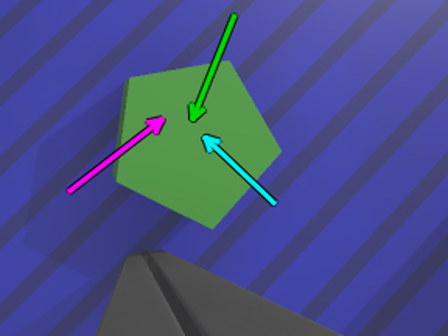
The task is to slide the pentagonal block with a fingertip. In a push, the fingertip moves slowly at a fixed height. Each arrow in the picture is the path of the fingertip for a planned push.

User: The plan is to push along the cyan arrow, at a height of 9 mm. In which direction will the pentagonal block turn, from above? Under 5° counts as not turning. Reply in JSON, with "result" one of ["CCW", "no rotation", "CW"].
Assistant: {"result": "CCW"}
